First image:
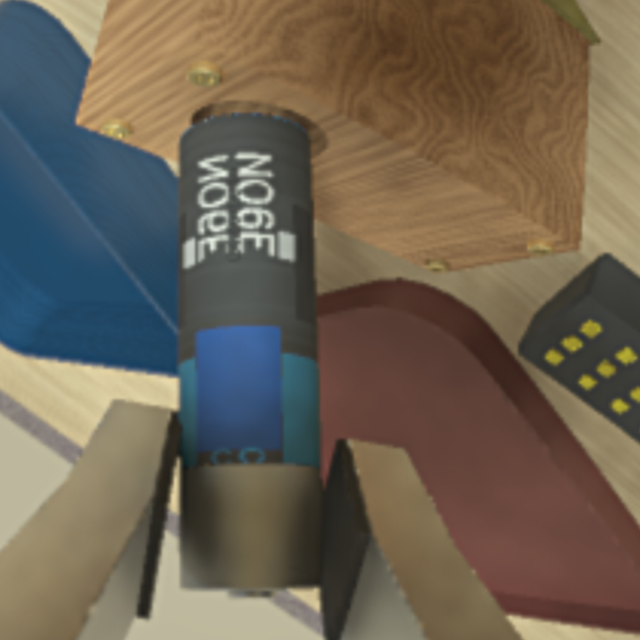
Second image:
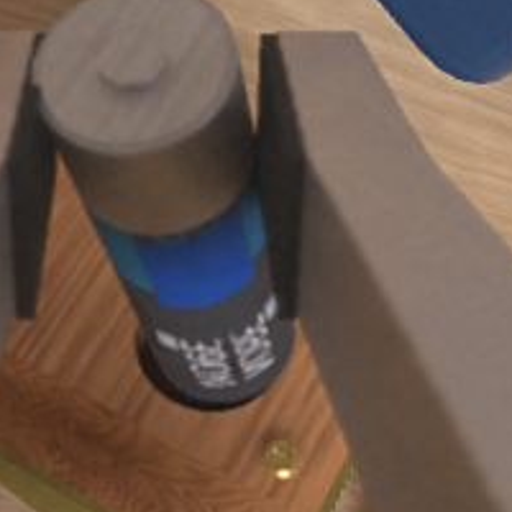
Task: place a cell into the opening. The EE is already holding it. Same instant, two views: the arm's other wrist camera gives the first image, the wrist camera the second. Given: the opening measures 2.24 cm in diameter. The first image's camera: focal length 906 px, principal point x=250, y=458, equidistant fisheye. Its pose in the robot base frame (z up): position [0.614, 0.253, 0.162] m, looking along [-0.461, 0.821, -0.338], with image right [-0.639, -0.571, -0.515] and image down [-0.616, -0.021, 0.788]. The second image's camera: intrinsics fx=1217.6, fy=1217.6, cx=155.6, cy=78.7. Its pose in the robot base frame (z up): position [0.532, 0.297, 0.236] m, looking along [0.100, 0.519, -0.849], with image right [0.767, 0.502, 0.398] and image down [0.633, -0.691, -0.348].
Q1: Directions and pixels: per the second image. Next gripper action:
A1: Tilt the cell's back end 10° right and 4° away from the camera, pivoting on its tip. Move the cell 1.9 mm left. Then guide it straight in.
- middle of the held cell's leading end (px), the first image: x=244, y=141
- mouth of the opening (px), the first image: x=258, y=133
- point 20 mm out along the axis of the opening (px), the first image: x=237, y=248
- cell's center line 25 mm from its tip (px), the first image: x=247, y=288
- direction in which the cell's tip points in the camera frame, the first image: [-0.02, -0.99, 0.12]
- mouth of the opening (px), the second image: x=210, y=339
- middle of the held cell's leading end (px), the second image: x=224, y=333
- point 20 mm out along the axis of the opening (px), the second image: x=215, y=275
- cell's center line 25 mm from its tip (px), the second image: x=198, y=259
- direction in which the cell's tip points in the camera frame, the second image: [0.18, 0.55, 0.81]
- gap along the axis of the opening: 1.9 mm
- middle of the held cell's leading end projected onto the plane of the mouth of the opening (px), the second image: x=223, y=338
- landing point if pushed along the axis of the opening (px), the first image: x=246, y=131

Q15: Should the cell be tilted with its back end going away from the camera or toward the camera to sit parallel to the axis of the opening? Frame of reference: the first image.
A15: away

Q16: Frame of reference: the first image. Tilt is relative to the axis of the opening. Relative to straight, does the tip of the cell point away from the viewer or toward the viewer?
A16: away
